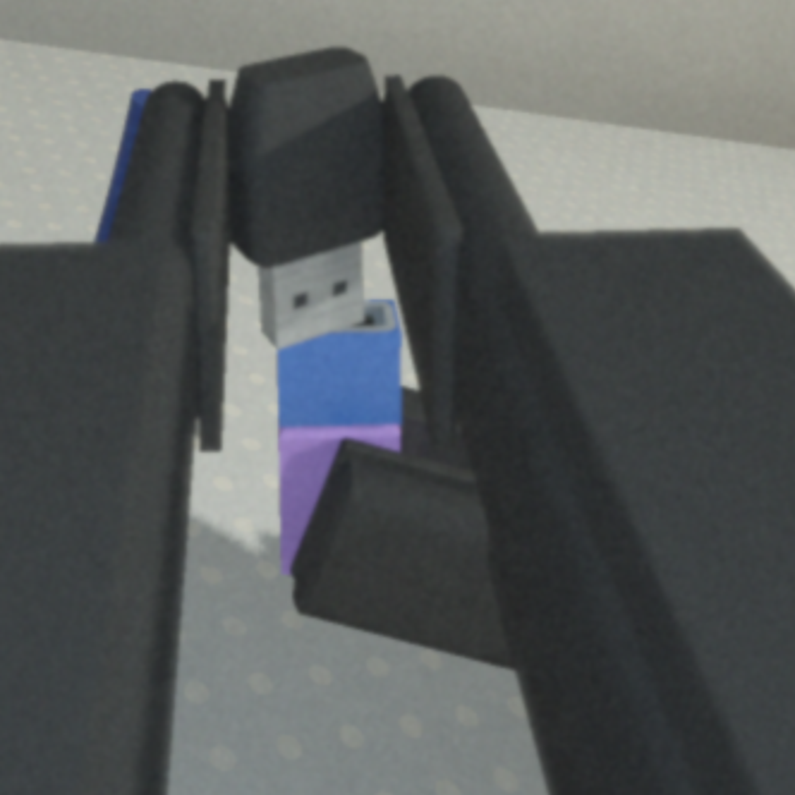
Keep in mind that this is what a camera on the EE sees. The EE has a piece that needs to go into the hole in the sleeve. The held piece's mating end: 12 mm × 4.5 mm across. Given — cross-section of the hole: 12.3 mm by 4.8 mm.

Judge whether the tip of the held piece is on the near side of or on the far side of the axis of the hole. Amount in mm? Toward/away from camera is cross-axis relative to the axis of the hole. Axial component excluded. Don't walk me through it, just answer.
near side, 6.7 mm
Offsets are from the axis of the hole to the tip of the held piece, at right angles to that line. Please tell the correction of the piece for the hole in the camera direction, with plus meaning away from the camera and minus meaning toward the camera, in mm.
+6.7 mm
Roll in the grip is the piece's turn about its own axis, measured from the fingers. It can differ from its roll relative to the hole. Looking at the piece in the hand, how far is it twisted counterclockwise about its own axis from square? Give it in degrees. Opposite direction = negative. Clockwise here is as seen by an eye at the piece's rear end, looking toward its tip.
26
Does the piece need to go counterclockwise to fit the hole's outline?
No
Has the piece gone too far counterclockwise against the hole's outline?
Yes
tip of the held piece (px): (312, 327)
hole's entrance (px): (337, 317)
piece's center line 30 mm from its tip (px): (304, 94)
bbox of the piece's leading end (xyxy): [259, 304, 365, 351]
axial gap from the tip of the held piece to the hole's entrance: 2.7 mm
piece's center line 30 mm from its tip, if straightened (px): (310, 92)
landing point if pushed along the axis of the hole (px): (313, 346)
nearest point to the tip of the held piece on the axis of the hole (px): (336, 298)
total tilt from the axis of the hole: 2°
